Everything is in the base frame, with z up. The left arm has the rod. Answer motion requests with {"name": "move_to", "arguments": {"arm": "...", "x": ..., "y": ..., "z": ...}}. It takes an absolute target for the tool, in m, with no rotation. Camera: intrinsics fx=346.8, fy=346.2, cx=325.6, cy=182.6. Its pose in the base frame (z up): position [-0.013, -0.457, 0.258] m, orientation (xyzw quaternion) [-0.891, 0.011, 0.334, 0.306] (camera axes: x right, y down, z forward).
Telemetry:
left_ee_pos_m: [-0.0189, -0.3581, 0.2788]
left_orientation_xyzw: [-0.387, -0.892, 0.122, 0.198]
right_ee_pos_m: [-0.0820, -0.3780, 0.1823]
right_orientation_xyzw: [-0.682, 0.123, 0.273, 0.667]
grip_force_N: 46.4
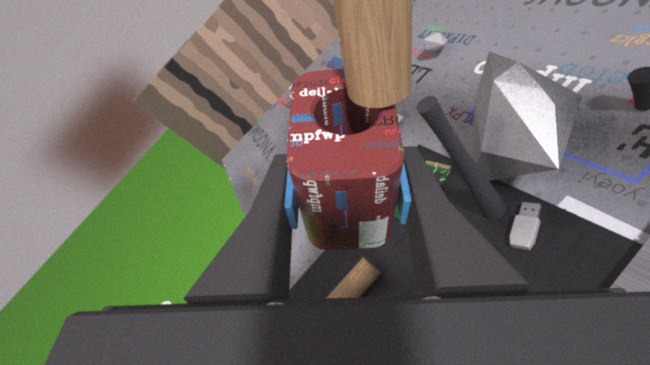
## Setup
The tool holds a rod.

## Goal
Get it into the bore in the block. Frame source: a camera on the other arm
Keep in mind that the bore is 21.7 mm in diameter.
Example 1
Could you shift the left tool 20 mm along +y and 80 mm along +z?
{"name": "move_to", "arguments": {"arm": "left", "x": -0.0189, "y": -0.3381, "z": 0.3588}}

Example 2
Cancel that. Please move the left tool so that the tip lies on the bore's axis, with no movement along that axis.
{"name": "move_to", "arguments": {"arm": "left", "x": -0.0270, "y": -0.3669, "z": 0.2840}}
